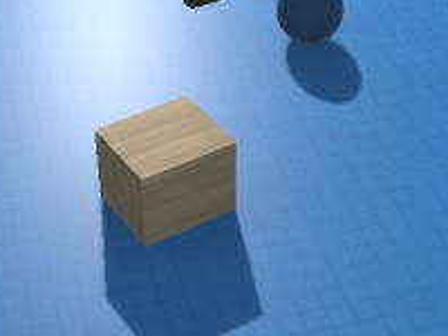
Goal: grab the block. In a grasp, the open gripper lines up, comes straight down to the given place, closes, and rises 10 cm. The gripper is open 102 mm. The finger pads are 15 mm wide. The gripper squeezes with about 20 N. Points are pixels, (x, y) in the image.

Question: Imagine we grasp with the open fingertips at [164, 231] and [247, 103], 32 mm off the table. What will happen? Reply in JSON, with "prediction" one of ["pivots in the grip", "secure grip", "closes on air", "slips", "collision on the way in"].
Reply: {"prediction": "slips"}
